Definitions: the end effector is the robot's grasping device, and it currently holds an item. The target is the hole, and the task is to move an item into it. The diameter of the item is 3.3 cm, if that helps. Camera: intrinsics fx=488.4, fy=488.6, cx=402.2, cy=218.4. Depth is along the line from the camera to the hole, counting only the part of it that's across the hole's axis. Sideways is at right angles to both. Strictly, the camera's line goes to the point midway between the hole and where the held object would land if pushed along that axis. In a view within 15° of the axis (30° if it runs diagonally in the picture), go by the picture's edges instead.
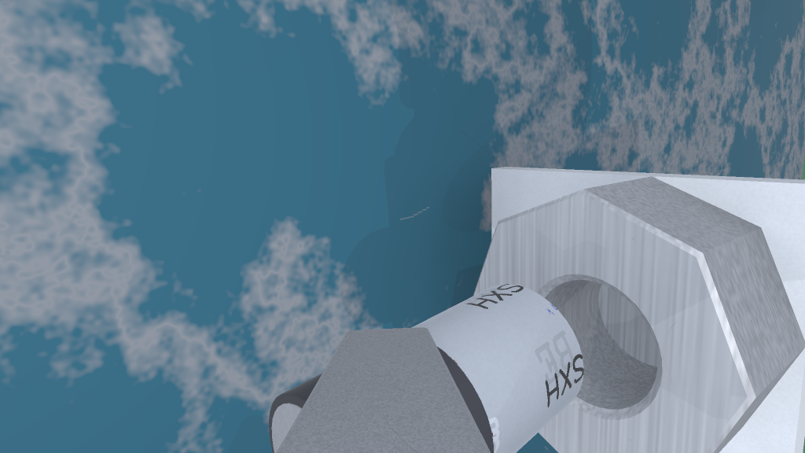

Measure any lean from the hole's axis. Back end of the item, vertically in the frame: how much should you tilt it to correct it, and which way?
6°, up
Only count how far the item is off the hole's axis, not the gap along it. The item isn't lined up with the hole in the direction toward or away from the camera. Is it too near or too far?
Too far
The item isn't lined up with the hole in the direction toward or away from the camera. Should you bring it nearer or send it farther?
Nearer
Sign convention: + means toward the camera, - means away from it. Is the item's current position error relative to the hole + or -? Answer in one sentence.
The error is -.
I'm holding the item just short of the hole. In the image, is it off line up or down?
up
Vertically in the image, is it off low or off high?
High
